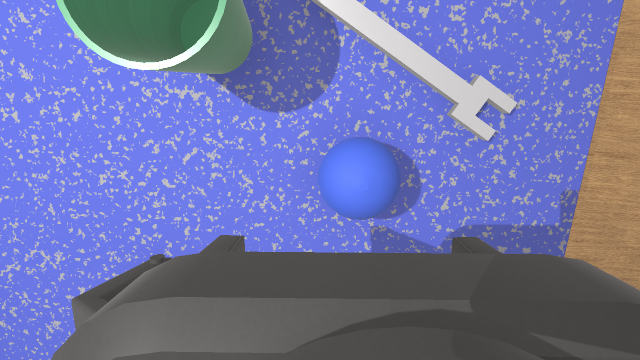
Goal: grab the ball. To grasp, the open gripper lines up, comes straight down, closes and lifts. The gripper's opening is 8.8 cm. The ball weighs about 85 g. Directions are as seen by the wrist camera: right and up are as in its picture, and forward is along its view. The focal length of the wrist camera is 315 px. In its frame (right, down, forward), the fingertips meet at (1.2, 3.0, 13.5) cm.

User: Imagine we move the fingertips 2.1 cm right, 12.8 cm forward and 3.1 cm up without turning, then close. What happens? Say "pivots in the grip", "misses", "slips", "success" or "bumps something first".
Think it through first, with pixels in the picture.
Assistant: Open fingertips: (306, 177) and (412, 178)
Their height above the table: 1.7 cm
Way in: clear.
The fingers overlap it by 4.8 cm from their tips.
Width at the pads: 6.4 cm
Once gripped, the pads press on it head-on.
Weight: about 85 g
Center of mass: (358, 178), 0.3 cm horizontally from the middle of where it's gripped
The pads can hold that.
Answer: success
